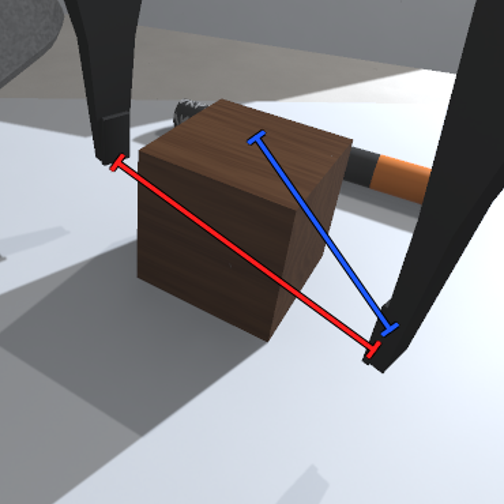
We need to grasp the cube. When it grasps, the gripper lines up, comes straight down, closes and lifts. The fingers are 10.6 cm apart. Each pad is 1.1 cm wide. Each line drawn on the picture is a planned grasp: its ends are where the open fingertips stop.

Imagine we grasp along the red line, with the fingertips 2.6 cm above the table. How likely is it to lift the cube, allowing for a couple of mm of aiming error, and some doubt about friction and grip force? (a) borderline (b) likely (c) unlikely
b
